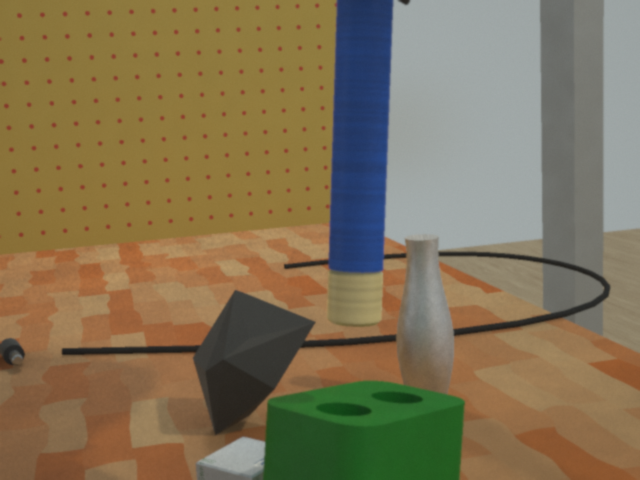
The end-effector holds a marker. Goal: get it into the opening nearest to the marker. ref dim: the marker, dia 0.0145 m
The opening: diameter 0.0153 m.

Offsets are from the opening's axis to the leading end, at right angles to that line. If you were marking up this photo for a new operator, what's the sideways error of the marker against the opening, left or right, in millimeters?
Right, 1.3 mm

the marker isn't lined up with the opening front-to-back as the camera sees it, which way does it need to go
back, away from the camera

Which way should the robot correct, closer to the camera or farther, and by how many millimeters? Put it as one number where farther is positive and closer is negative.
+4.3 mm

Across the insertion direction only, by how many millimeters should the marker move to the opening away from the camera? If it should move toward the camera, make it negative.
+4.3 mm

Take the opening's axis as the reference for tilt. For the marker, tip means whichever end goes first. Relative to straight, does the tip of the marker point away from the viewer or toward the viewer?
away

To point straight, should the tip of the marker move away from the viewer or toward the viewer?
toward
